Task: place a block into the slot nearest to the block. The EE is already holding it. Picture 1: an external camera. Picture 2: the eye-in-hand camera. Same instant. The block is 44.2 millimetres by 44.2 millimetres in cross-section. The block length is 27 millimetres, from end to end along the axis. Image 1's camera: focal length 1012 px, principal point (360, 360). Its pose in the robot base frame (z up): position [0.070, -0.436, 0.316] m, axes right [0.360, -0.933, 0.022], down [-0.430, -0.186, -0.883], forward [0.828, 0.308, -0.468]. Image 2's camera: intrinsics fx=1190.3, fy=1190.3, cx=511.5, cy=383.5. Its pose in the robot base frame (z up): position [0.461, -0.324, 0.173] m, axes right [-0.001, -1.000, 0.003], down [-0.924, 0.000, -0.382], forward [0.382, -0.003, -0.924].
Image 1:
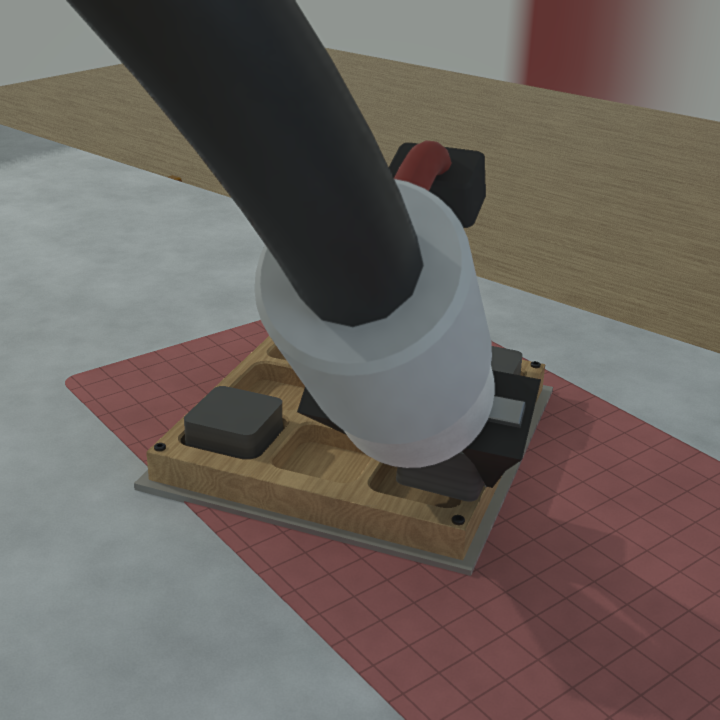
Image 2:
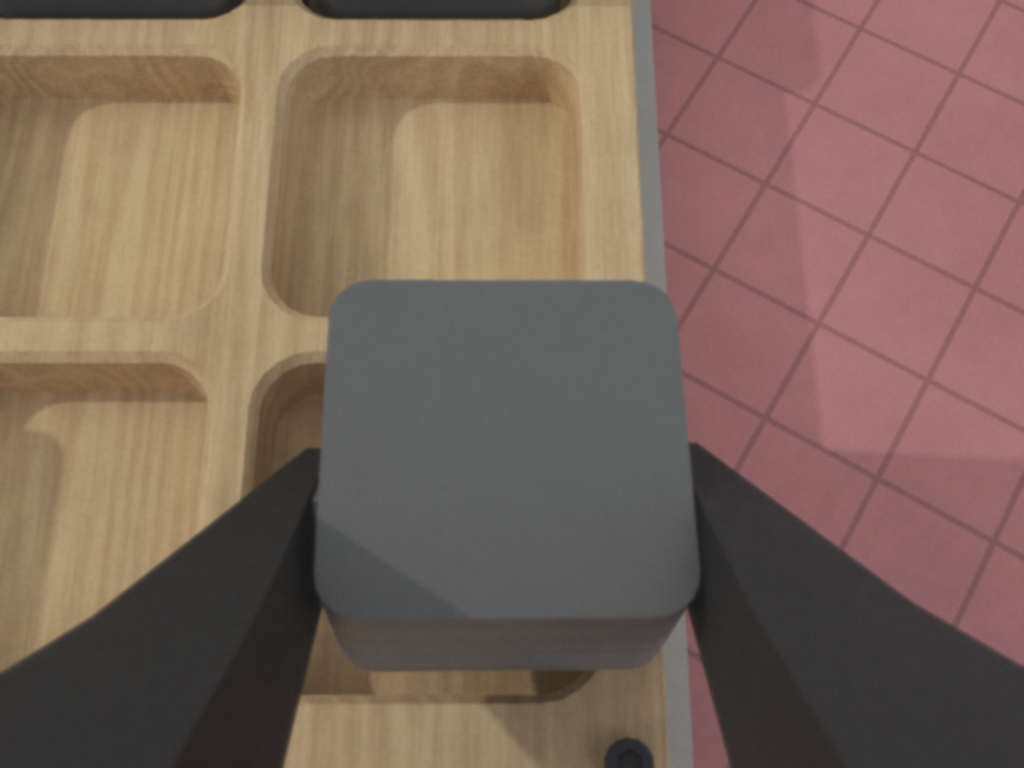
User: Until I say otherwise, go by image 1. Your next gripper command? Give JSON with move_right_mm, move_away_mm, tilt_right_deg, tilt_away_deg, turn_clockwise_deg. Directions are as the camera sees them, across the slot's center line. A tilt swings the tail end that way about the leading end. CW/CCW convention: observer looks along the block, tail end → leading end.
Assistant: {"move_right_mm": -10.9, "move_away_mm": 3.5, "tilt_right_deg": -3, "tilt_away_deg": -3, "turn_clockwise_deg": 1}
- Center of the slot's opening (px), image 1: (424, 473)
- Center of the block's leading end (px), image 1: (445, 472)
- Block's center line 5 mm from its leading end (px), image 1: (446, 464)
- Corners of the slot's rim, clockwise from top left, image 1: (396, 440), (481, 459), (456, 509), (365, 487)
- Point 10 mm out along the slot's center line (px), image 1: (425, 457)
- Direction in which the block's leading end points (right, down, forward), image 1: [-0.07, 0.90, 0.43]
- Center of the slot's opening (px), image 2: (420, 517)
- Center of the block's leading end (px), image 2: (500, 512)
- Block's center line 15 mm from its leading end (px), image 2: (503, 473)
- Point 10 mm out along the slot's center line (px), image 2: (415, 496)
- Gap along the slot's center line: 4.0 mm
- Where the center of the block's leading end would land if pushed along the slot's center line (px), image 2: (500, 520)
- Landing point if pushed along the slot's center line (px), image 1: (444, 478)
